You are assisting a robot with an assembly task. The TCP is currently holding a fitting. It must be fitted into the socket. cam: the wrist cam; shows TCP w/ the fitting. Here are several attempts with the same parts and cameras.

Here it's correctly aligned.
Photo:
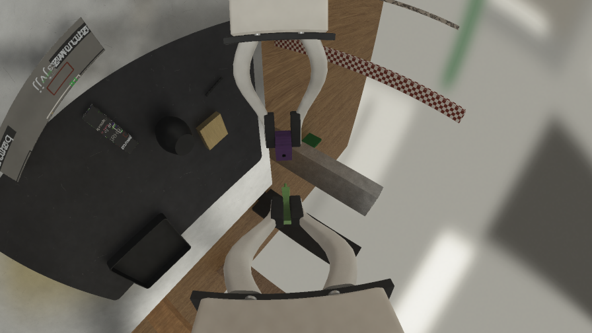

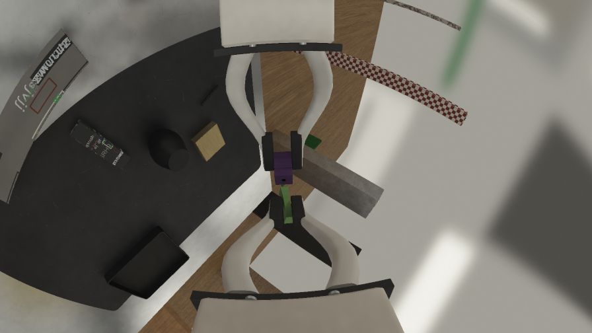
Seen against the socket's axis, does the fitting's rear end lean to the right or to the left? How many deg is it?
7° right
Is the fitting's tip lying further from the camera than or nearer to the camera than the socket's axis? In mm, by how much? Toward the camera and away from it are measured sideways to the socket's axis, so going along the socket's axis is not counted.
6 mm further
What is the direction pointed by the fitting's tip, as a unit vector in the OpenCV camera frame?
[-0.19, -0.74, 0.64]

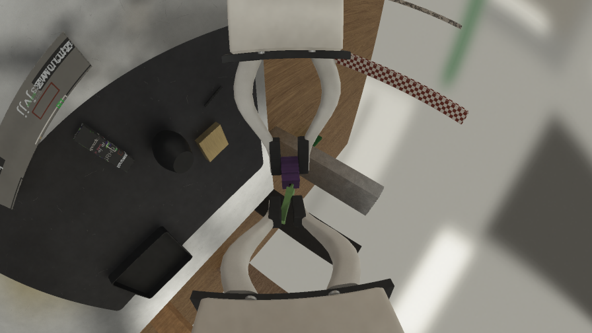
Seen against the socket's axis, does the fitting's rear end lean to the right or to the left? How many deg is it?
20° left
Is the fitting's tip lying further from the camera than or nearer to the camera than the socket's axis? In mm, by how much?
2 mm nearer
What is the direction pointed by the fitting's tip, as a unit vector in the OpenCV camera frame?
[0.27, -0.84, 0.47]

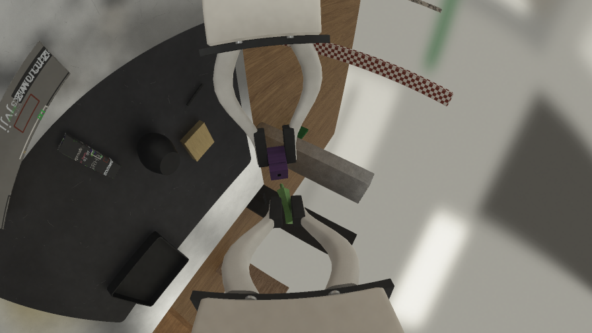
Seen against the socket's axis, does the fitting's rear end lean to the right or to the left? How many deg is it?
7° right
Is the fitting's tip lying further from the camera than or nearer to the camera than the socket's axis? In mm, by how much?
4 mm further
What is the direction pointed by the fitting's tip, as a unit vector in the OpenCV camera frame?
[-0.28, -0.87, 0.41]

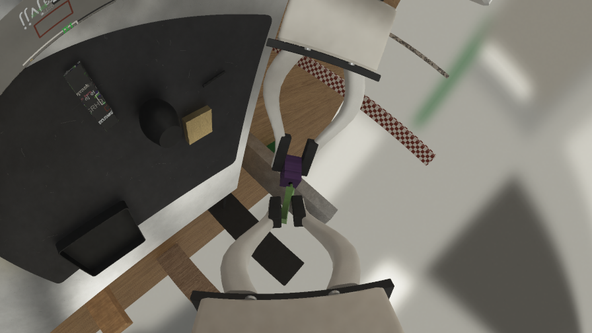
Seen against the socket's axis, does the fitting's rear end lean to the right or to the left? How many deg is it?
11° left
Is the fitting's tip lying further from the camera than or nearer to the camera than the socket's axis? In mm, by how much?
0 mm
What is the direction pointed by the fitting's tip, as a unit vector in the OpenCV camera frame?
[0.21, -0.79, 0.57]

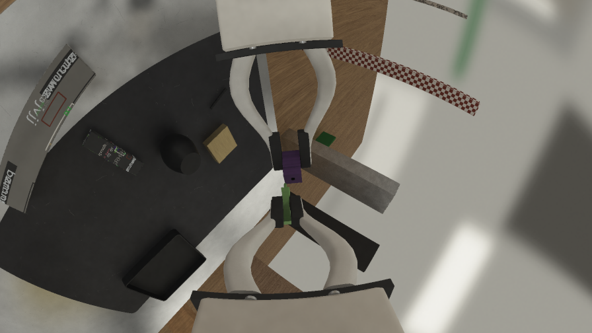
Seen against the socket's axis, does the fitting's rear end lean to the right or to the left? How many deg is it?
0°
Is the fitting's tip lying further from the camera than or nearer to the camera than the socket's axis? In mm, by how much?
2 mm further
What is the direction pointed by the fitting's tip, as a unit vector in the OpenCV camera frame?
[-0.07, -0.87, 0.48]

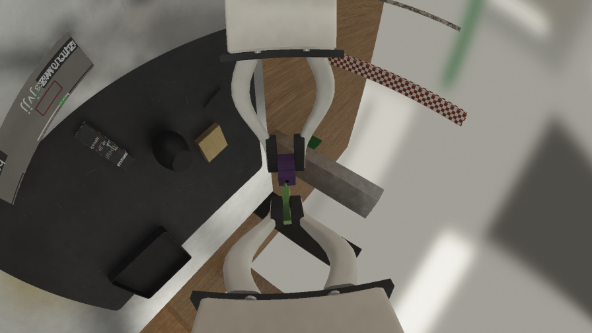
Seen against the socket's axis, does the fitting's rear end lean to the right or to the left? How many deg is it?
0°
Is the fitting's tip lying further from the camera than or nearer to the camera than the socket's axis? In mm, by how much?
3 mm nearer
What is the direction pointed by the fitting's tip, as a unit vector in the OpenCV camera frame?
[-0.07, -0.85, 0.52]
